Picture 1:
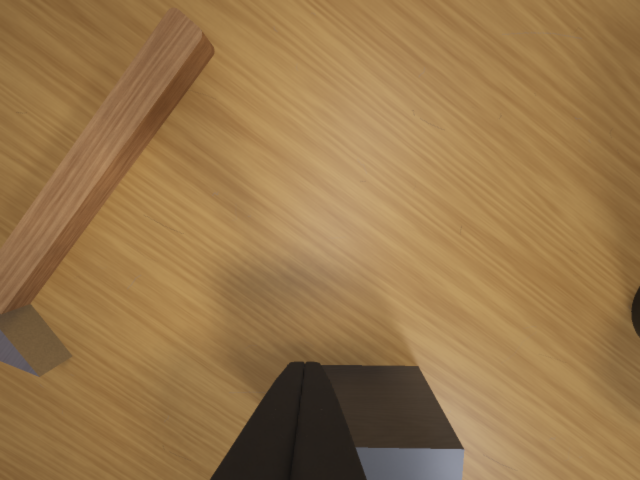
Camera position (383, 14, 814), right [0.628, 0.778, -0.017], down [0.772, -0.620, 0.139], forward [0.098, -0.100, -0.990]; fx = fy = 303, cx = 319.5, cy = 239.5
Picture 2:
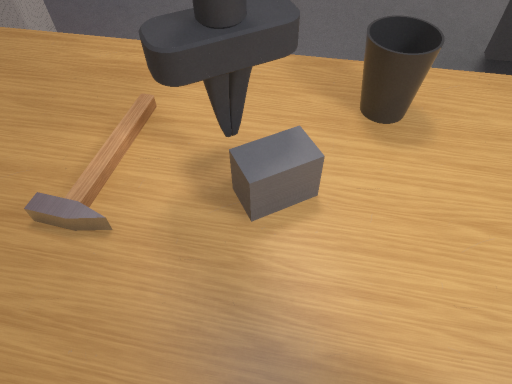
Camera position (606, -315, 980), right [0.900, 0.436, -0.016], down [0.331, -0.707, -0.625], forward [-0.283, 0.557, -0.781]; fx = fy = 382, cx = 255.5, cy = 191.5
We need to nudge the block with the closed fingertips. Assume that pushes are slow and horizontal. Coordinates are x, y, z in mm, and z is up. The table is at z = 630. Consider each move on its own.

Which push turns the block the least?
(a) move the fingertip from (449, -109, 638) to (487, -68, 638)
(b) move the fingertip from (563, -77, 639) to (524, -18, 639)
(a)
